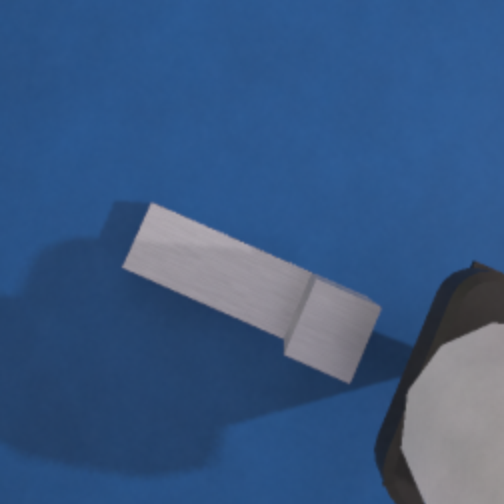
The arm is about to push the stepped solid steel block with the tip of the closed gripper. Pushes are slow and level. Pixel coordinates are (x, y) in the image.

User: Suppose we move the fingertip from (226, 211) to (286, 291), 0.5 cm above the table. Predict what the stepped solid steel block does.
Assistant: It slides, and turns counterclockwise by about 20° (seen from above).
